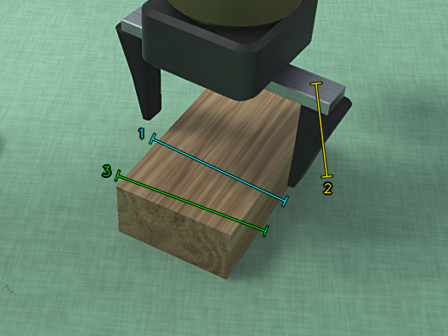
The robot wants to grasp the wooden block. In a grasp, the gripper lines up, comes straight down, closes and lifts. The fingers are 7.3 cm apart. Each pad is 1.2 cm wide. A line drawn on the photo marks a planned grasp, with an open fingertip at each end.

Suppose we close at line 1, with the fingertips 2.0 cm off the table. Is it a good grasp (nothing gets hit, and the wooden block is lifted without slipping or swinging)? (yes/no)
yes
